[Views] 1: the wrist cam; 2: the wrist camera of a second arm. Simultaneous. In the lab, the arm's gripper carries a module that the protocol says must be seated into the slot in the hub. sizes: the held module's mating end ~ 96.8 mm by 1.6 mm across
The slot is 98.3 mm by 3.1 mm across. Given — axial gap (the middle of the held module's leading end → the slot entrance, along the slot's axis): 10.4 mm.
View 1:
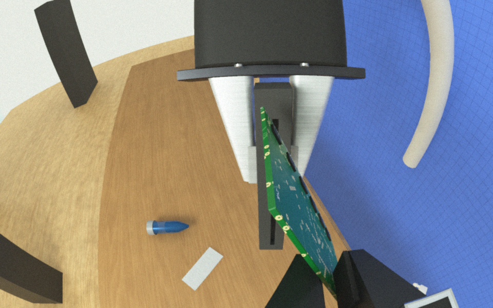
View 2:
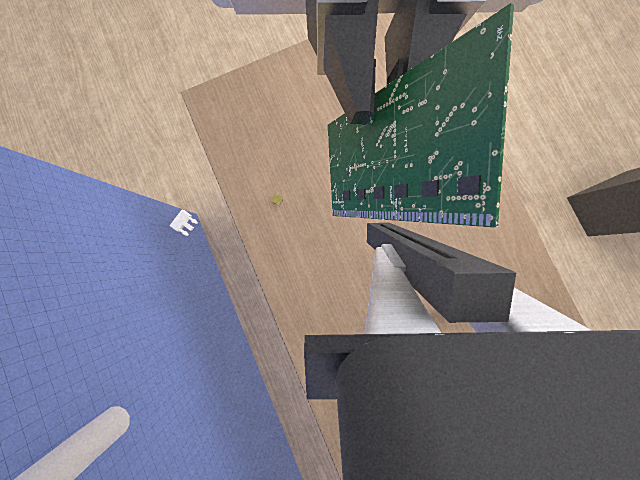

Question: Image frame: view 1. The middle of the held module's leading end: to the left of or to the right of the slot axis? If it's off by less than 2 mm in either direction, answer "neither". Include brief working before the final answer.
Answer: Leading end at [304, 186], slot at [274, 196]
Gap along the axis ≈ 10.4 mm
Pushed straight in, it lands at [302, 174]
Its miss has a component of 30.3 px to the right
Scale that way ≈ 1.72 px/mm
Offset = 30.3 / 1.72 = 17.6 mm
Answer: Right
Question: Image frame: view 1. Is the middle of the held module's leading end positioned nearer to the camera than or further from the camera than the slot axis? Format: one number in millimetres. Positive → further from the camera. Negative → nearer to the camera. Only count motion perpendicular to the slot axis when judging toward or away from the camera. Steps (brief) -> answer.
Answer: View 1: leading end at [304, 186], slot at [274, 196]
View 2: leading end at [383, 219], slot at [402, 234]
Let g be the gap along the axis, d the offset away from view 1's camera, and s the offset to the right in view 1
s ≈ 17.6 mm
In view 1 it looks -4.8 mm out along the axis: 0.66 g + 0.75 d - 0.08 s = -4.8
In view 2 it looks 6.9 mm out along the axis: 0.99 g + 0.14 d - 0.08 s = 6.9
Solving: g = 10.3 mm, d = -13.6 mm
Answer: -13.6
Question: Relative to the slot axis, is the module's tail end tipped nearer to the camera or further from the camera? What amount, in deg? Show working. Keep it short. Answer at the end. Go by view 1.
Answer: If it were straight, the module would be seen about 40° from end-on
It's seen about 42° from end-on
Its tail end leans 42 - 40 = 2° further from the camera, so its leading end points nearer to the camera
Answer: 2° further
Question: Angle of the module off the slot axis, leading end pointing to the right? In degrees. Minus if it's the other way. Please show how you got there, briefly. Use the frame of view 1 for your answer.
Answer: Leading end at [304, 186]
50 mm back along its center line: [326, 272]
If it were straight, that would be at [319, 271]
The difference has a component of 7.1 px to the right
At about 2.73 px/mm, that's 7.1 / 2.73 = 2.6 mm
Its tail end leans asin(2.6 / 50) = 3° that way, so its leading end points to the left
Answer: -3
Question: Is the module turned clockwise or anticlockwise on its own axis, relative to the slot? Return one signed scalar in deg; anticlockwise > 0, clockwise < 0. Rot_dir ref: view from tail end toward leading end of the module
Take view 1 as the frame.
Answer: 27
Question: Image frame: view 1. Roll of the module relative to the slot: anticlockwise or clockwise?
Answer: Anticlockwise
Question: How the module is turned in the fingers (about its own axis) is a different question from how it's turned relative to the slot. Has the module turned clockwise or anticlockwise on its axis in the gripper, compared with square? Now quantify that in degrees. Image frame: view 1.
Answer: 27° anticlockwise
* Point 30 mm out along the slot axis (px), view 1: [275, 236]
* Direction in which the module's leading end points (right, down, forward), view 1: [0.03, -0.52, 0.86]
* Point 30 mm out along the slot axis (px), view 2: [405, 179]
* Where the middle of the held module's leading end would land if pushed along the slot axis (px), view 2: [382, 240]
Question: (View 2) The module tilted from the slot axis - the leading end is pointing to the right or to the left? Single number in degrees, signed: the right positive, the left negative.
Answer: 3
